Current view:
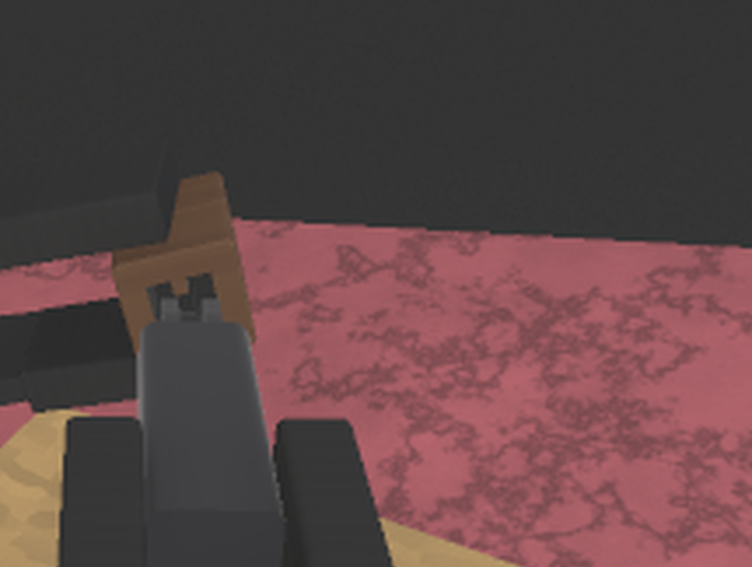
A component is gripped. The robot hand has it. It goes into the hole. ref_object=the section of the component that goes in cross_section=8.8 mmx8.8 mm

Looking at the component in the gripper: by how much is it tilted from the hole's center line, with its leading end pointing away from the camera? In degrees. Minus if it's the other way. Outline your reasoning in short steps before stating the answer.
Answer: Leading end at (188, 323)
50 mm back along its center line: (210, 532)
If it were straight, that would be at (212, 546)
The difference has a component of 13.6 px toward the camera
At about 6.54 px/mm, that's 13.6 / 6.54 = 2.1 mm
Its tail end leans asin(2.1 / 50) = 2° that way, so its leading end points away from the camera
Answer: 2

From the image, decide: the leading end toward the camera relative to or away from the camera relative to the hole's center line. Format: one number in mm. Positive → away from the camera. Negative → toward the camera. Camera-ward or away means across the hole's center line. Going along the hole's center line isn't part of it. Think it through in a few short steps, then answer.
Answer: Leading end at (188, 323), hole at (185, 307)
Gap along the axis ≈ 2.4 mm
Pushed straight in, it lands at (187, 315)
Its miss has a component of 8.5 px away from the camera
Scale that way ≈ 5.64 px/mm
Offset = 8.5 / 5.64 = 1.5 mm
Answer: 1.5

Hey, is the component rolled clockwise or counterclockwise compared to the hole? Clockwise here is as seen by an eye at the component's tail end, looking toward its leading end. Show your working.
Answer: Across its leading end, its midline runs from (161, 323) to (216, 324)
Matched to the hole, that would run from (161, 330) to (215, 317)
So it's rolled about 16° clockwise
Answer: clockwise

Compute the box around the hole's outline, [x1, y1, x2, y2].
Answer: [147, 274, 223, 339]

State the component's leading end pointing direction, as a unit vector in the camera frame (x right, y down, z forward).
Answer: [-0.01, -0.53, 0.85]
